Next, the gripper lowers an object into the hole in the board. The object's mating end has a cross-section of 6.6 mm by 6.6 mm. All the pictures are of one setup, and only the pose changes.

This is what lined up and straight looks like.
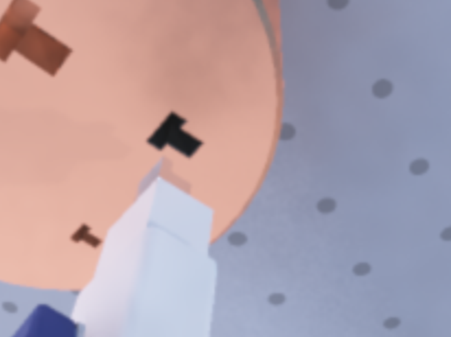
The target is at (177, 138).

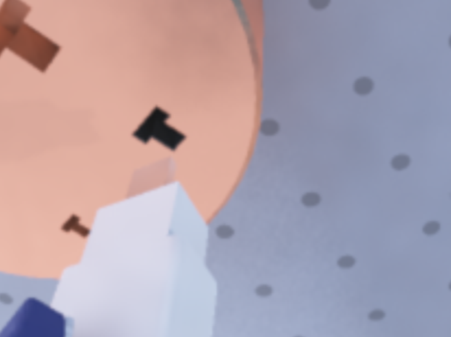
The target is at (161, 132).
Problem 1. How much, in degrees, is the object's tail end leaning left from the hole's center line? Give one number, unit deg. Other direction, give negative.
0
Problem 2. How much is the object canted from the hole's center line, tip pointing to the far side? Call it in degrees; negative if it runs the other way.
1
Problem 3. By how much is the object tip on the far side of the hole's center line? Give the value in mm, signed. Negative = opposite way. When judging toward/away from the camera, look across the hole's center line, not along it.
-2.8
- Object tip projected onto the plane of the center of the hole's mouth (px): (175, 121)

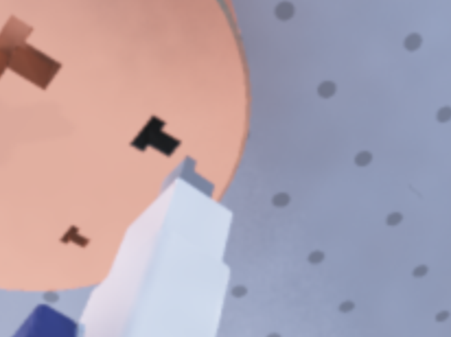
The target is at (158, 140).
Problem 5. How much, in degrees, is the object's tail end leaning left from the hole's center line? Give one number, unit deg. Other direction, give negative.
13
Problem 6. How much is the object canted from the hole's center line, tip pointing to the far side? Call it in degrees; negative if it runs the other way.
-3
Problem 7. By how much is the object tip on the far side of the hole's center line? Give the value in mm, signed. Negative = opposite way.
-7.6
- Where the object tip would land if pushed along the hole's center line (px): (187, 103)

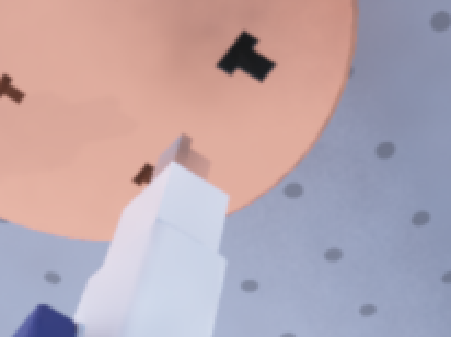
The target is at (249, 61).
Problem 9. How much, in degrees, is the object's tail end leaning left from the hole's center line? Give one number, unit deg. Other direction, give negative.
4
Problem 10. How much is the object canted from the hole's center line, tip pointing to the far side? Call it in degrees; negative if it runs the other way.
-7
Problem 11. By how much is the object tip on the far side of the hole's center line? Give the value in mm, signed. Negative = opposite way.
10.2
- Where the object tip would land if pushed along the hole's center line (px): (196, 110)

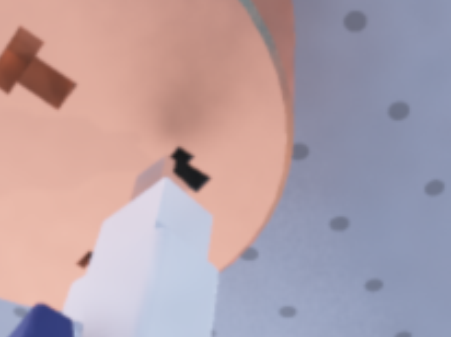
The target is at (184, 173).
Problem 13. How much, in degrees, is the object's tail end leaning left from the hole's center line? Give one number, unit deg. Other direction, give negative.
-2
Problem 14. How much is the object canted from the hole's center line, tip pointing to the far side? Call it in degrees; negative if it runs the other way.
3
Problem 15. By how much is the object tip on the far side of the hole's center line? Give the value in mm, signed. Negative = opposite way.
-3.6
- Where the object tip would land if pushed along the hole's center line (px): (173, 153)

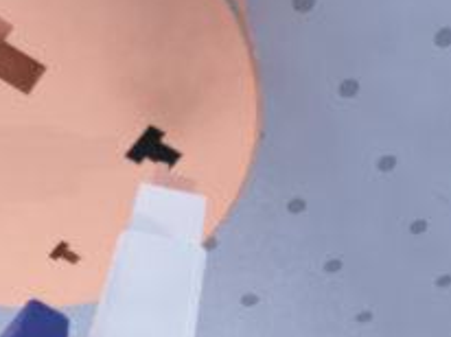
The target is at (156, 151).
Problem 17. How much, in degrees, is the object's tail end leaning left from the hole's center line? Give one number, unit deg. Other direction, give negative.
6
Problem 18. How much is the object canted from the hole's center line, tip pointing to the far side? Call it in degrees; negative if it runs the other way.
0
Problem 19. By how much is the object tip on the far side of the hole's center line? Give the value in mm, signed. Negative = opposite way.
-0.7
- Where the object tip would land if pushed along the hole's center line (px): (174, 149)
